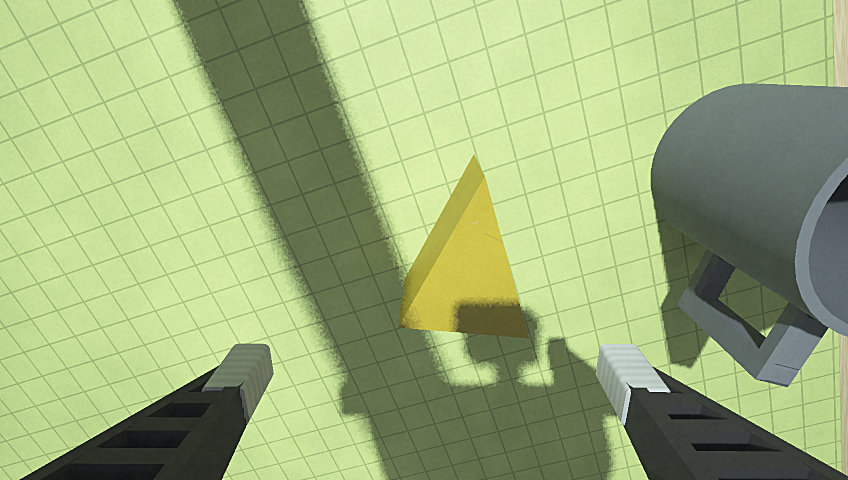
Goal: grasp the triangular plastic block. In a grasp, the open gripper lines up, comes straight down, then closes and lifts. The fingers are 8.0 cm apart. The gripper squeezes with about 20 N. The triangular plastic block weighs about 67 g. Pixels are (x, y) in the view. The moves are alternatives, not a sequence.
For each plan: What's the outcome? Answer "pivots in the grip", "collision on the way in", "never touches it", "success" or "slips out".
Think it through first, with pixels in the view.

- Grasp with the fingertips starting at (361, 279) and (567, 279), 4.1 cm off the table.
Way in: clear.
The fingers overlap it by 0.4 cm from their tips.
Width at the pads: 3.7 cm
Once gripped, the pads press on it about 20° from head-on.
Weight: about 67 g
Center of mass: (466, 262), 0.1 cm horizontally from the middle of where it's gripped
The pads can hold that.
Answer: success

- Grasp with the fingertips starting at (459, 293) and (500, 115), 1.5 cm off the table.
Way in: a finger hits the triangular plastic block at (474, 331).
Answer: collision on the way in

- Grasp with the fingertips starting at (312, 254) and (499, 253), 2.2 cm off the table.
Way in: a finger hits the triangular plastic block at (510, 268).
Answer: collision on the way in

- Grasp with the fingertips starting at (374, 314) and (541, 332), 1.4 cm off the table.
Way in: clear.
Between the pads: nothing. They close 1.0 cm to the side of it.
Answer: never touches it

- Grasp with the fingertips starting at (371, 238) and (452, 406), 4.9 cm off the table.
Way in: clear.
Between the pads: nothing. They close 0.5 cm short of it.
Answer: never touches it
